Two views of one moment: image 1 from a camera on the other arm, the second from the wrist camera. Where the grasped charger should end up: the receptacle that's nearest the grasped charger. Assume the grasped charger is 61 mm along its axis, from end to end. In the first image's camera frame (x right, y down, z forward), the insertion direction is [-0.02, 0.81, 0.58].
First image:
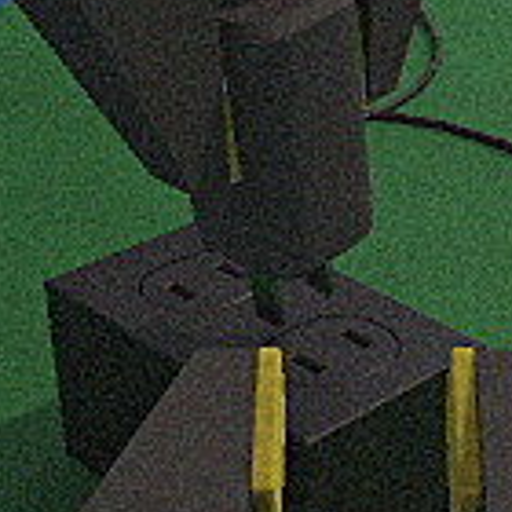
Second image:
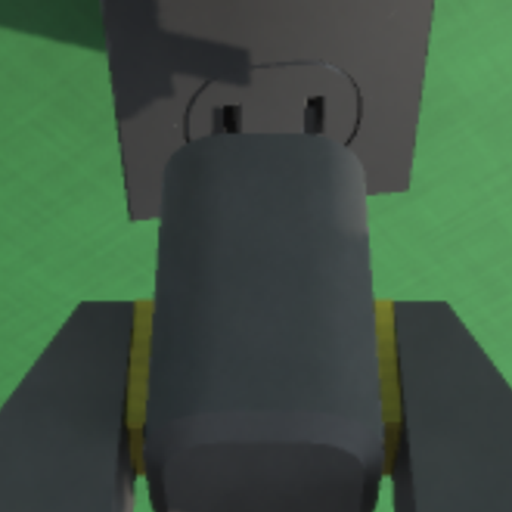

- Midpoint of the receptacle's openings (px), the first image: [331, 350]
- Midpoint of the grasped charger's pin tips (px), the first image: [295, 305]
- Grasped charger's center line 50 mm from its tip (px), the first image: [260, 52]
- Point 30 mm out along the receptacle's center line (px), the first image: [332, 202]
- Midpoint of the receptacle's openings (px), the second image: [273, 121]
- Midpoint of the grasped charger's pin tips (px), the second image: [263, 122]
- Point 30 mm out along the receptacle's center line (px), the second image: [307, 269]
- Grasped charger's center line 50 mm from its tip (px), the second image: [263, 416]
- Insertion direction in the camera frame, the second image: [-0.15, -0.80, 0.59]
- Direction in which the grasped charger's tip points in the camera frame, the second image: [0.00, -0.81, 0.58]
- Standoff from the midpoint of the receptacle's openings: 0.008 m
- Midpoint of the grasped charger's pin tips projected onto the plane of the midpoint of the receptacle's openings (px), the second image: [255, 87]
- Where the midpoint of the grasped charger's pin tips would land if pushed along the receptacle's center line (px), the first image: [295, 341]

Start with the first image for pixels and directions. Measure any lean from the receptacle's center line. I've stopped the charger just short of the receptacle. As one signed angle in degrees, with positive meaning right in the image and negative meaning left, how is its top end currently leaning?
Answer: -5.8°

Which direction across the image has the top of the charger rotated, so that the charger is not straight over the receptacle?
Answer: Left

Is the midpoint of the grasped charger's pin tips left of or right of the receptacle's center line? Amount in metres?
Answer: Left, 0.007 m

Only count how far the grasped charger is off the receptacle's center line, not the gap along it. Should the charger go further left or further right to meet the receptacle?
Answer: right

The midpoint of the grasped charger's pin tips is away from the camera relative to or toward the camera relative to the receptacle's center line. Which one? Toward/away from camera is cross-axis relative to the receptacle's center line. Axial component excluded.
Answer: Away

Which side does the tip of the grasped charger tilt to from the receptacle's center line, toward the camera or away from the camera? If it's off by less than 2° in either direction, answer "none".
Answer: Away

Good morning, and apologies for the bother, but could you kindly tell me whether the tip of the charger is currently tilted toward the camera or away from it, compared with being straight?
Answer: Away

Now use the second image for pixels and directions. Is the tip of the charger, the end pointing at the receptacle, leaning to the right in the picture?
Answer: Yes
